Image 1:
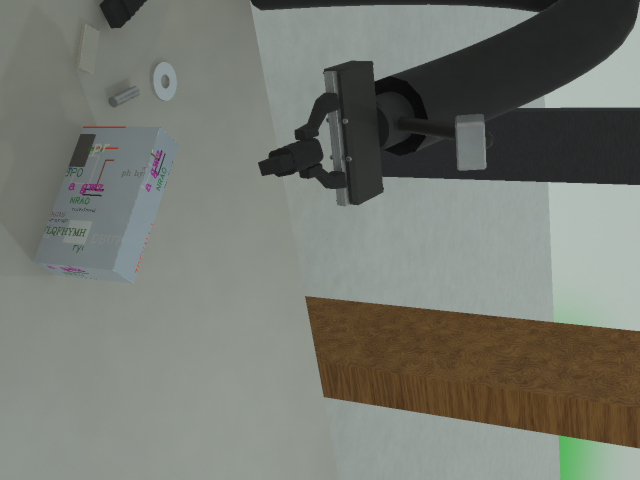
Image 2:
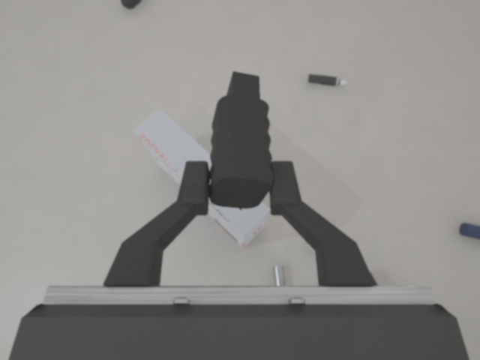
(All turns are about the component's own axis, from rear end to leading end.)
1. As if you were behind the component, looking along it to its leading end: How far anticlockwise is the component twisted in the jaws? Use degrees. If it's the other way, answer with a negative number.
-13

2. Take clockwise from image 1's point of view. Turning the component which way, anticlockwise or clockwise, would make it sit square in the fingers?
Clockwise

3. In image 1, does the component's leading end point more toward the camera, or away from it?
Toward

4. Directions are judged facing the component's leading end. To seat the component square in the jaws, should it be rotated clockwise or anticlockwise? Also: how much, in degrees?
13 deg clockwise
